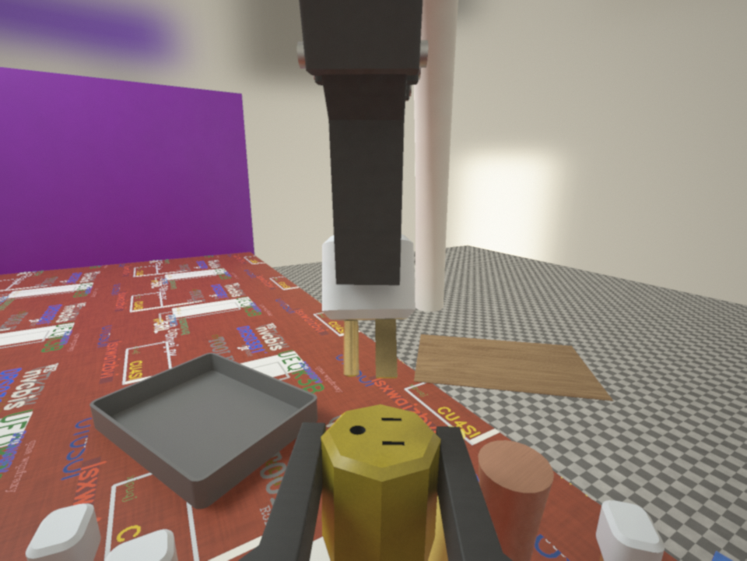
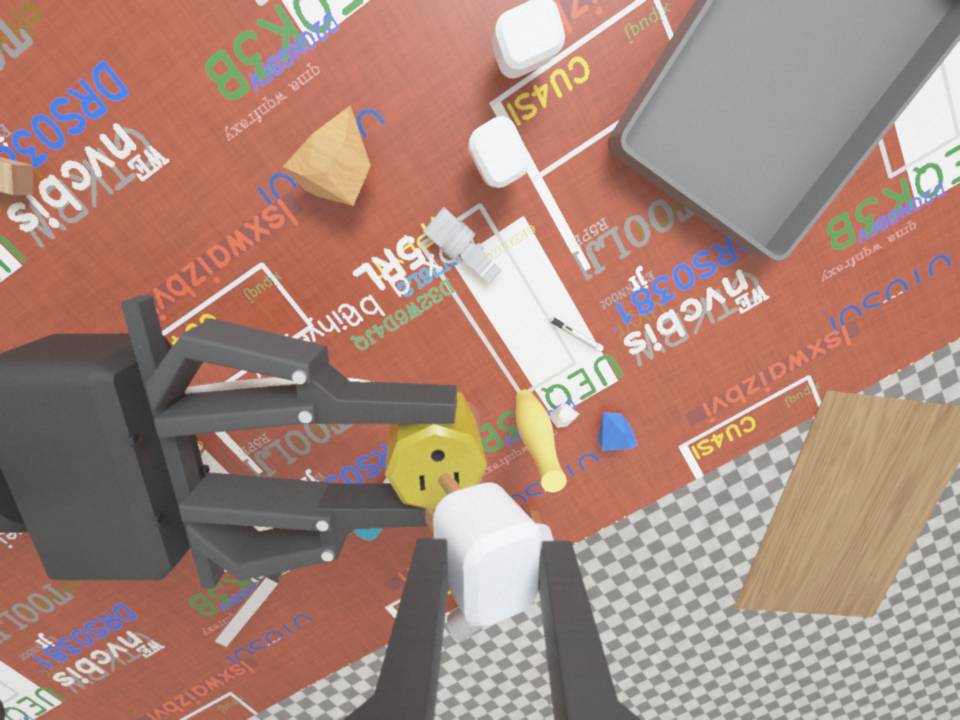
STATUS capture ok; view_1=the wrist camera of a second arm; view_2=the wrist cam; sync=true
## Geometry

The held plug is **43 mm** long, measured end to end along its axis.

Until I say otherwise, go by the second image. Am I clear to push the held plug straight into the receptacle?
No. Swing the held plug's rear end 19° left, pivoting on its leading end. Shift the held plug 0.1 cm left and 0.2 cm away from the camera. Then slide it straight in.

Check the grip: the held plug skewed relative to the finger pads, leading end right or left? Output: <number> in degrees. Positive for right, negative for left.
-28
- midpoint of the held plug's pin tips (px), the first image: (370, 375)
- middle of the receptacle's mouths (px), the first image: (376, 430)
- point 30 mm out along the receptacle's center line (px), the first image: (378, 340)
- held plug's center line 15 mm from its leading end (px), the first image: (369, 326)
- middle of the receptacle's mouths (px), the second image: (438, 469)
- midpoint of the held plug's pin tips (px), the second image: (444, 494)
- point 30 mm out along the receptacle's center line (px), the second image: (443, 524)
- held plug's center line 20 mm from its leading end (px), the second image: (470, 529)
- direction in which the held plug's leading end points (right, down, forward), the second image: [-0.44, -0.28, 0.85]
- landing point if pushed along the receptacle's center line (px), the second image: (441, 464)
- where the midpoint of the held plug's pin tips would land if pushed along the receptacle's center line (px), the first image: (369, 428)
